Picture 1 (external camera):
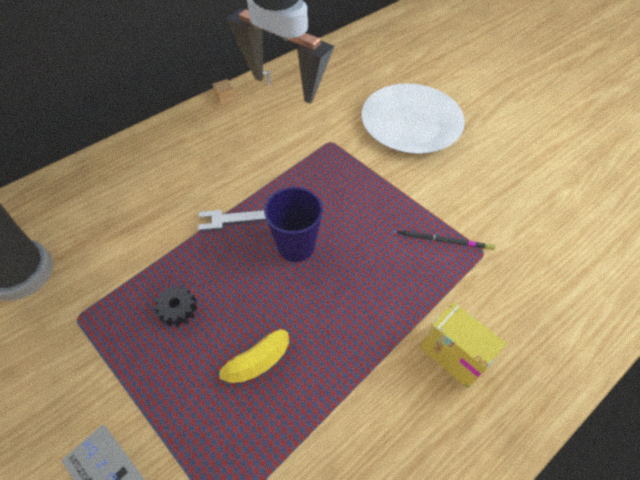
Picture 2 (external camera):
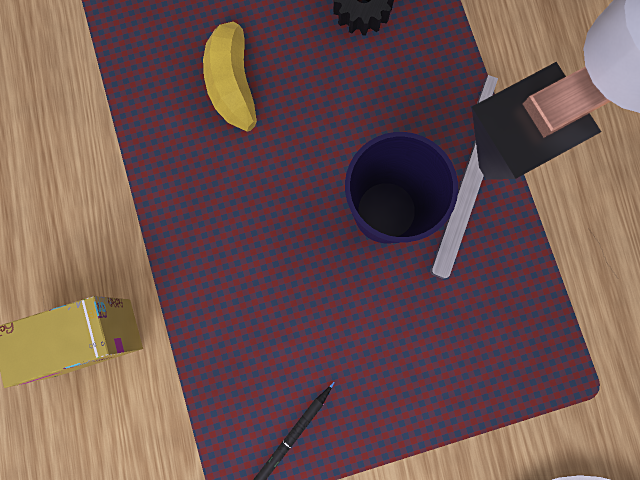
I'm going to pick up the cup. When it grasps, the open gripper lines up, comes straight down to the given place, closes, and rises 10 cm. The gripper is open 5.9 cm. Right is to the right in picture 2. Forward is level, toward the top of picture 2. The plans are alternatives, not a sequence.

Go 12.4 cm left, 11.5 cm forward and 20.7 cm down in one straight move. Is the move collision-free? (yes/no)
yes

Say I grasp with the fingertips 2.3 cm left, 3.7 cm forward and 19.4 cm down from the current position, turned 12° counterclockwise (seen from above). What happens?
It's held firmly, and lifts cleanly.

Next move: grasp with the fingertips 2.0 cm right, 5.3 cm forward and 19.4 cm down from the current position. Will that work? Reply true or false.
false

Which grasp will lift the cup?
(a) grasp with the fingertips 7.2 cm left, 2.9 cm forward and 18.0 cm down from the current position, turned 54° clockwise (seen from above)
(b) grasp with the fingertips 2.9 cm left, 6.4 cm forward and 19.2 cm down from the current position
(a)

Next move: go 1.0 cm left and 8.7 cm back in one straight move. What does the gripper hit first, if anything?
Nothing

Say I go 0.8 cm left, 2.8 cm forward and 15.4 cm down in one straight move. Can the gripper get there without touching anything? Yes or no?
Yes
